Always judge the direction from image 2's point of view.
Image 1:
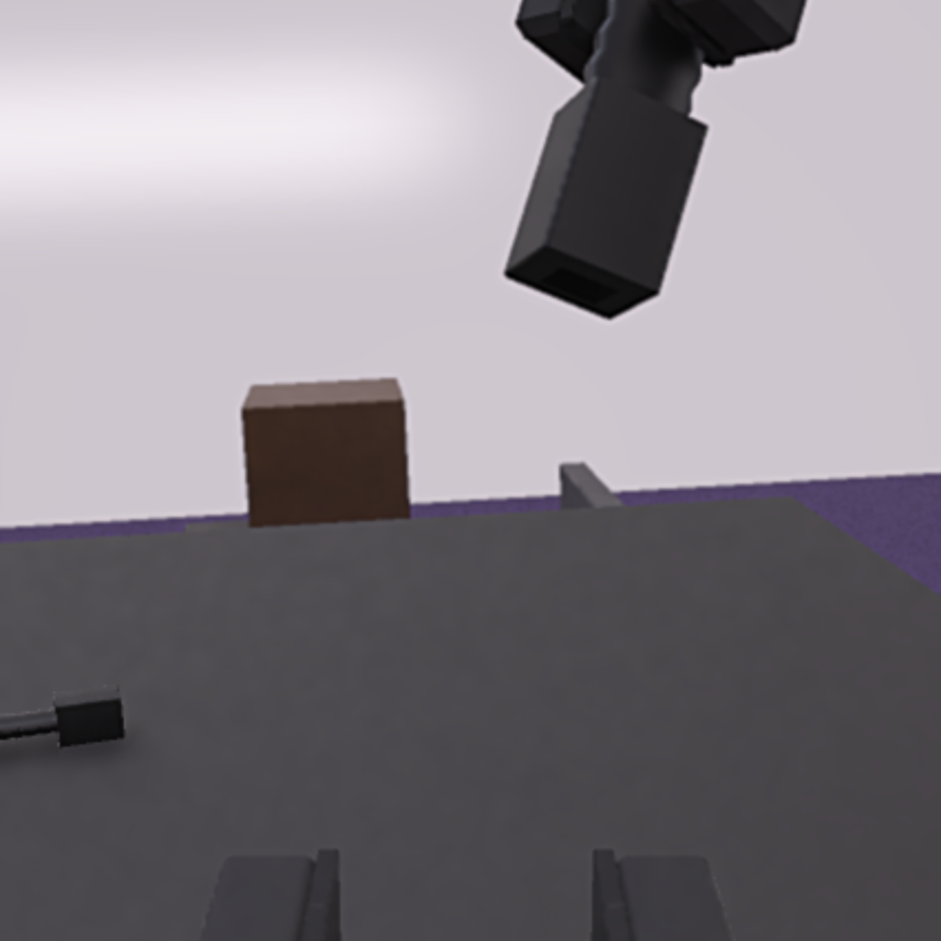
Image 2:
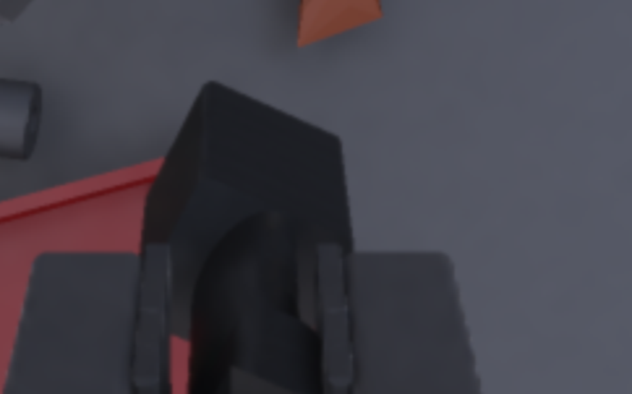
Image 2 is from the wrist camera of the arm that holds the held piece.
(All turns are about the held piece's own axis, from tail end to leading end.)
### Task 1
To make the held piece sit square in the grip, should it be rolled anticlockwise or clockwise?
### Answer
Anticlockwise
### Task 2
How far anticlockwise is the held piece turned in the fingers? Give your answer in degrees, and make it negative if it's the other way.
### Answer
-25.7
